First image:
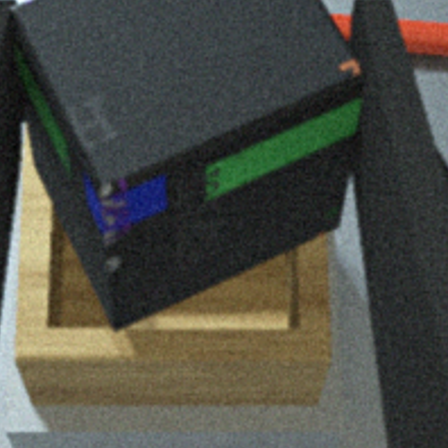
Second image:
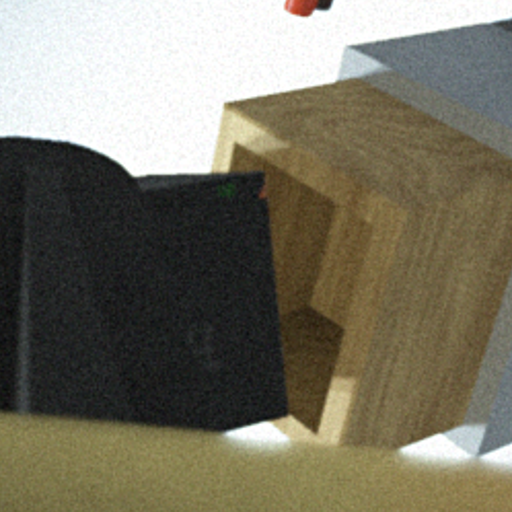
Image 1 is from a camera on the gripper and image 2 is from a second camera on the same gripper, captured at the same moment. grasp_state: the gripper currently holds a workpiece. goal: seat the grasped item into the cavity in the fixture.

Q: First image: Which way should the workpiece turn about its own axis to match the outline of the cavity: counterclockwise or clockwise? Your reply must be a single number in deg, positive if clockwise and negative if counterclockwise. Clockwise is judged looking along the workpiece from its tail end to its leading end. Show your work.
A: Across its leading end, its midline runs from [79, 247] to [287, 152]
Matched to the cavity, that would run from [69, 199] to [301, 199]
So it's rolled about 26° counterclockwise
Answer: 26
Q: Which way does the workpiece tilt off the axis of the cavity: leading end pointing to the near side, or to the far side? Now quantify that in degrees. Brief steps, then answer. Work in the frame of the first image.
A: Leading end at [185, 199]
30 mm back along its center line: [185, 61]
If it were straight, that would be at [185, 86]
The difference has a component of 24.7 px to the far side
At about 10.26 px/mm, that's 24.7 / 10.26 = 2.4 mm
Its tail end leans asin(2.4 / 30) = 5° that way, so its leading end points to the near side
Answer: Near side, 5 deg
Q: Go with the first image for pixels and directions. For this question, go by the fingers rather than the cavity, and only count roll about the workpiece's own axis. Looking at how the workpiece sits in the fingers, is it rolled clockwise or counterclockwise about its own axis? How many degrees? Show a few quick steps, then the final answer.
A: Across its leading end, its midline runs from [79, 247] to [287, 152]
Square in the fingers, that would run from [69, 199] to [301, 199]
So it's rolled about 26° counterclockwise
Answer: Counterclockwise, 26 deg
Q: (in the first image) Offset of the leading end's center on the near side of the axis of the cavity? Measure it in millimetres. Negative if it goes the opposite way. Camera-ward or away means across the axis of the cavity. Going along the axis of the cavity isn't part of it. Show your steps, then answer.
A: The first image: leading end at [185, 199], cavity at [173, 231]
The second image: leading end at [221, 288], cavity at [275, 287]
Let g be the gap along the axis, d the offset away from the first image's camera, and s the offset to the right in the first image
s ≈ 1.3 mm
In the first image it looks 3.3 mm out along the axis: 0.32 g + 0.95 d - 0.01 s = 3.3
In the second image it looks 5.7 mm out along the axis: 0.75 g + 0.52 d - 0.42 s = 5.7
Solving: g = 7.7 mm, d = 0.9 mm
Answer: -0.9
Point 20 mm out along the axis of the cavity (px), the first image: [172, 166]
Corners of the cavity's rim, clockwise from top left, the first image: [53, 139], [293, 139], [299, 328], [46, 328]
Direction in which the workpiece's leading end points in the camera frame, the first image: [0.00, 0.51, 0.86]
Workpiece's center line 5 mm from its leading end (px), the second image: [184, 295]
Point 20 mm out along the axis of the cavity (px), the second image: [137, 326]
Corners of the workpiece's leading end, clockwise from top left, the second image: [159, 177], [265, 176], [288, 408], [181, 387]
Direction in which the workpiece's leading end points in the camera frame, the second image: [0.86, -0.16, 0.48]
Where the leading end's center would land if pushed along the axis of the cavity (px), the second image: [272, 274]
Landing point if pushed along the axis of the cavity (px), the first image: [185, 223]
